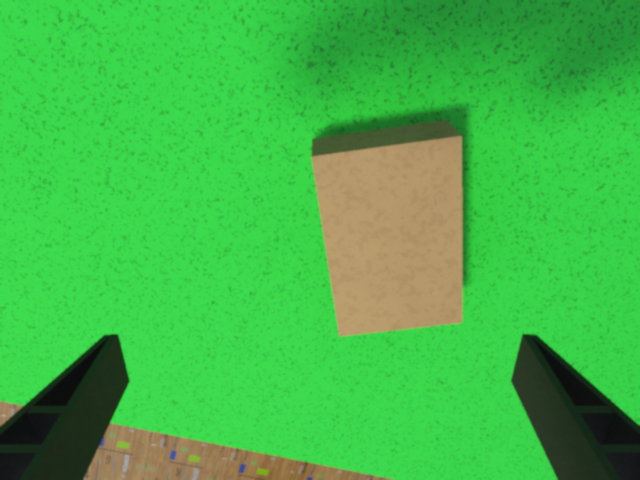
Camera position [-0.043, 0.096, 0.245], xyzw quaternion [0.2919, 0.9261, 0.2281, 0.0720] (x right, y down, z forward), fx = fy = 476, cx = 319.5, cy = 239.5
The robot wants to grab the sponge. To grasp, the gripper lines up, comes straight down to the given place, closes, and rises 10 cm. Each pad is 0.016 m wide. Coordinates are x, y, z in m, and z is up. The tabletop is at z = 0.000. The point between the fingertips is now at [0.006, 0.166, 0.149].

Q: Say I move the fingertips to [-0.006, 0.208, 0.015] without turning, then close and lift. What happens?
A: It's held firmly, and lifts cleanly.

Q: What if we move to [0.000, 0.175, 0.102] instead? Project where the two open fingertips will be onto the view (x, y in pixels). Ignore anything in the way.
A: [203, 275] and [493, 275]

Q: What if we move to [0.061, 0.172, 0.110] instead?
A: [68, 362] and [346, 361]

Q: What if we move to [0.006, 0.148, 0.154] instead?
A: [62, 325] and [492, 325]
